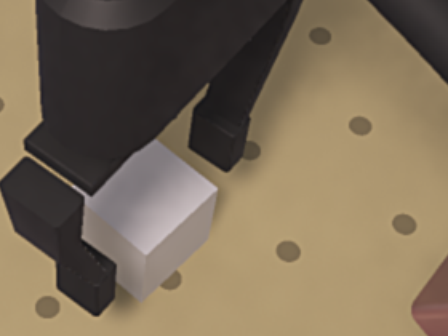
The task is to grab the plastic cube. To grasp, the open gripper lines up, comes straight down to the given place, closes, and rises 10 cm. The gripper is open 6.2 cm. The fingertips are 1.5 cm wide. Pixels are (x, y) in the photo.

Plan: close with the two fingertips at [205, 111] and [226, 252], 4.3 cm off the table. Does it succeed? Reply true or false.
false
